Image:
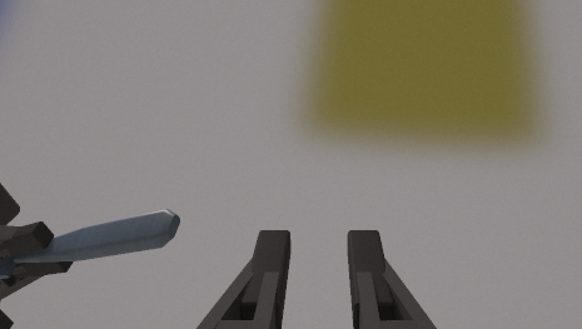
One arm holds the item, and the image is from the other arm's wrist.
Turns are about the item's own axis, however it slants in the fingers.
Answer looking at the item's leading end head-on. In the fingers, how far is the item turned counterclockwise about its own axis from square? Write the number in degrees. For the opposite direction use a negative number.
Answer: +9
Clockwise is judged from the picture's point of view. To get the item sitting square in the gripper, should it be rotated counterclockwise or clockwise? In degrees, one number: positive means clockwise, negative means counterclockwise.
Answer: +9
